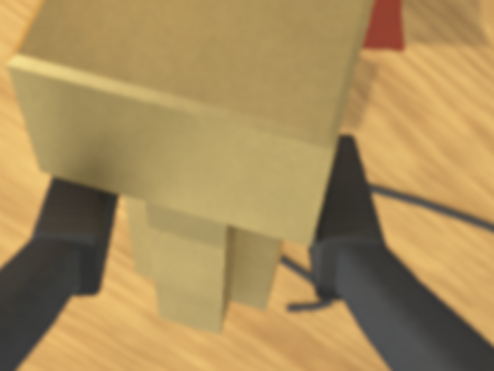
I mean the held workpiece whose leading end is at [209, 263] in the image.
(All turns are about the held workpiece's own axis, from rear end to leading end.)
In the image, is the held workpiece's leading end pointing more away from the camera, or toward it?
away
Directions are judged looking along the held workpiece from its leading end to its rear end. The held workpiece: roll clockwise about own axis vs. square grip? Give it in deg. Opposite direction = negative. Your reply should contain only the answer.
-16
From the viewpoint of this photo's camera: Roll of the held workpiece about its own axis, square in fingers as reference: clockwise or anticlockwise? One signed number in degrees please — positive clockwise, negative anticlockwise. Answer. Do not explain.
16
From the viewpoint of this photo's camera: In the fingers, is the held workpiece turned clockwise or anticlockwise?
clockwise
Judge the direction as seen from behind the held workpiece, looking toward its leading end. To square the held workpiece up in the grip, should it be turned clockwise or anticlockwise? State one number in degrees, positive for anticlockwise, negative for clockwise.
16
